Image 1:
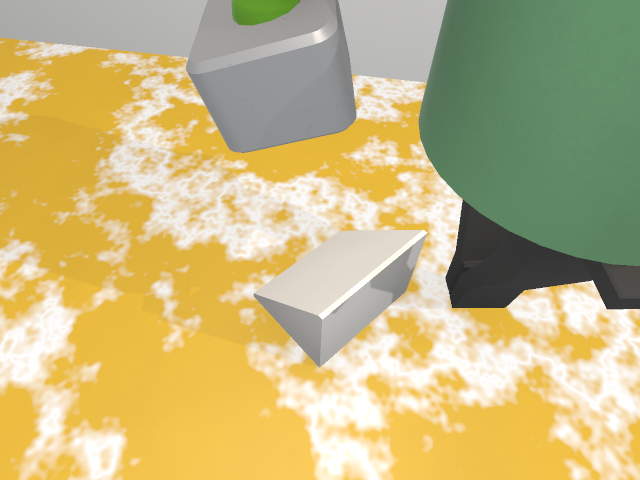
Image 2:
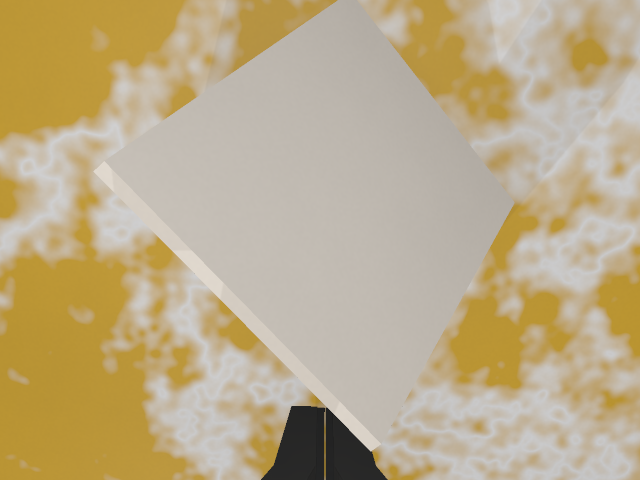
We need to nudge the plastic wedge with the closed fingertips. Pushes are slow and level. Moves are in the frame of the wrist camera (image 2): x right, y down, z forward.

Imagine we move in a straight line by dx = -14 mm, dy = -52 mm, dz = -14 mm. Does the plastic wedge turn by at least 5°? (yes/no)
yes
